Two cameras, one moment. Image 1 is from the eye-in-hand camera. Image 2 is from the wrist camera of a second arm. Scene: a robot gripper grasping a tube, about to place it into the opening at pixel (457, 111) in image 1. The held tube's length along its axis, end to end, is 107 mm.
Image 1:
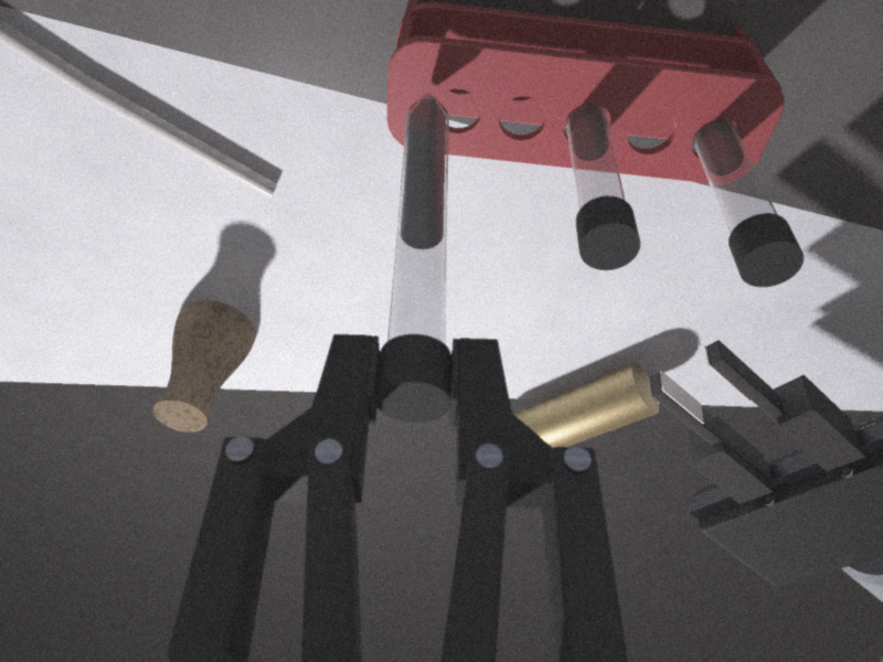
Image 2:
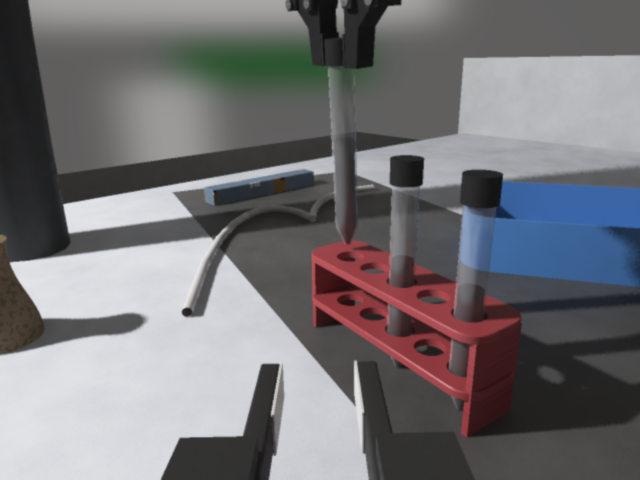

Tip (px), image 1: (428, 97)
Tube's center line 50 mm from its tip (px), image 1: (423, 208)
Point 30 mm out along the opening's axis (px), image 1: (452, 164)
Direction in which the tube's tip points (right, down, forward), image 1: [0.02, -0.78, 0.62]
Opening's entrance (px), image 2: (350, 256)
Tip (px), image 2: (347, 244)
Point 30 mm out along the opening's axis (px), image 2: (350, 203)
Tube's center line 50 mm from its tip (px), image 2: (344, 157)
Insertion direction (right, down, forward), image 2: [0.02, 0.94, 0.34]
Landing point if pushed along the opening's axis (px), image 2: (347, 249)
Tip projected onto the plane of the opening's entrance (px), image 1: (429, 92)
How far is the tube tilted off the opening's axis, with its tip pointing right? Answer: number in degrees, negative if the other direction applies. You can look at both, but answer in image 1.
-3
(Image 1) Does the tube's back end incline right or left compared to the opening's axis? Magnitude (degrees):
Right, 3°
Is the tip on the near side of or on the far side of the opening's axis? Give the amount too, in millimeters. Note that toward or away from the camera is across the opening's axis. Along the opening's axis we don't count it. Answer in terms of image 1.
Near side, 5.0 mm
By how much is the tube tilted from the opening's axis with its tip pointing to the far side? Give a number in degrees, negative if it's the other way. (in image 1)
-5
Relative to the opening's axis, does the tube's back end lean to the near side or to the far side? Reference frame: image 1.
Far side
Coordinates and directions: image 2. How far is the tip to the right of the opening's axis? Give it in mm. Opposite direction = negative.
-1.4
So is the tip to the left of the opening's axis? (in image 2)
Yes
